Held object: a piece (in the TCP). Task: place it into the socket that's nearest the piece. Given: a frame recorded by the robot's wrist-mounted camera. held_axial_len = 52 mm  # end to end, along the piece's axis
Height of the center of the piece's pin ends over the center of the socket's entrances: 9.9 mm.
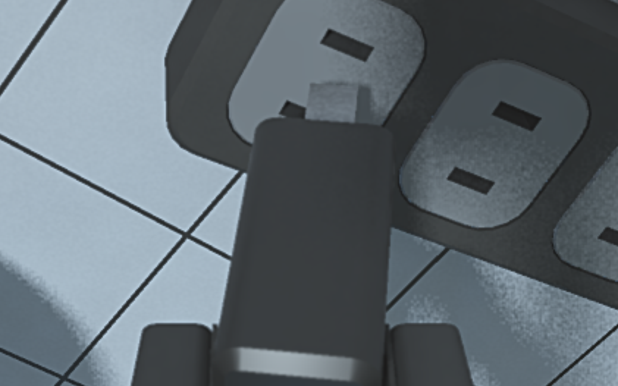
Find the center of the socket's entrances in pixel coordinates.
[325, 81]
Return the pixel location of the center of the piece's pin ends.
[332, 122]
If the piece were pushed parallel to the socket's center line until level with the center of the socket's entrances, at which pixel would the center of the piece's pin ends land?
[323, 85]
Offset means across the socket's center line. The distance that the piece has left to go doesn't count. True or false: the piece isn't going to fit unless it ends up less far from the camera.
True
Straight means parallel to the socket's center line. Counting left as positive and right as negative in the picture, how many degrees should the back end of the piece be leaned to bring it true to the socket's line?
-13.5°
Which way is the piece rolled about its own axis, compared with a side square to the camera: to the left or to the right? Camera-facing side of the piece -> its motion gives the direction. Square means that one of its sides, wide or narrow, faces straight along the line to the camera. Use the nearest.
left
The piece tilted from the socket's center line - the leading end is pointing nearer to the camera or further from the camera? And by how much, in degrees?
7.4° nearer
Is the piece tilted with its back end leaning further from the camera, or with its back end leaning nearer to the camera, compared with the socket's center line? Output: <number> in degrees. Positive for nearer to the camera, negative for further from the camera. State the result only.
-7.4
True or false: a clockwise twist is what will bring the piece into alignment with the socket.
True
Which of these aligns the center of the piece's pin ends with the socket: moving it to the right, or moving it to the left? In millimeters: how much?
0.4 mm right
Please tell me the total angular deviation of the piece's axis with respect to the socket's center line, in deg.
15.4
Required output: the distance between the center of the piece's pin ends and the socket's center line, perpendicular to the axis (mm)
0.7
